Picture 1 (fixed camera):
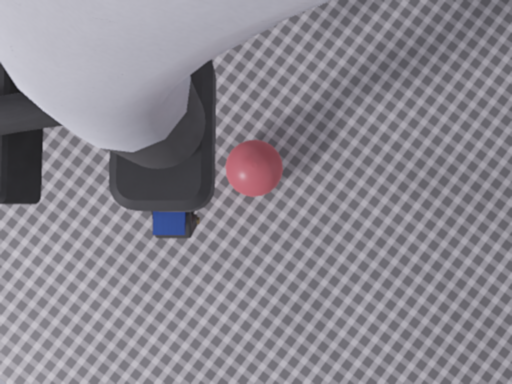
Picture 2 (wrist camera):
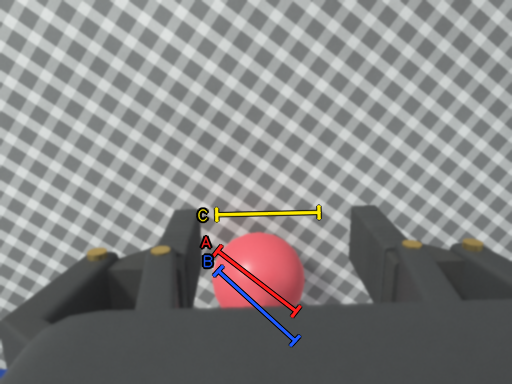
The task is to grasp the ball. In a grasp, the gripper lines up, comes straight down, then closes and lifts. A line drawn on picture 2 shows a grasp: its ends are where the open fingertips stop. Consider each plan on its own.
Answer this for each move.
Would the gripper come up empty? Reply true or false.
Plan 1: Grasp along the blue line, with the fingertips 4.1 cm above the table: true
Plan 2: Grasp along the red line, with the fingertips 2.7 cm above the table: false
